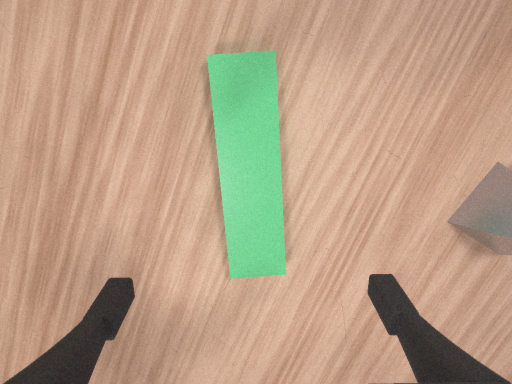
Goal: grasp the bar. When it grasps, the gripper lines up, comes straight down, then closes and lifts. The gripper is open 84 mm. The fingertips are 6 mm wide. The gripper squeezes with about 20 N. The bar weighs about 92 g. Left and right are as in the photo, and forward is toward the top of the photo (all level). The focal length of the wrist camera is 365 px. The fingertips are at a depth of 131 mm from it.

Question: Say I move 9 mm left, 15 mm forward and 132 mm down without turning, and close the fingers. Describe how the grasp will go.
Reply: It's held firmly, and lifts cleanly.

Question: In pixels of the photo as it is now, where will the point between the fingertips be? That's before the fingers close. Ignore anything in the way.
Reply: (236, 157)

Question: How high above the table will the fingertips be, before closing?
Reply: 6 mm
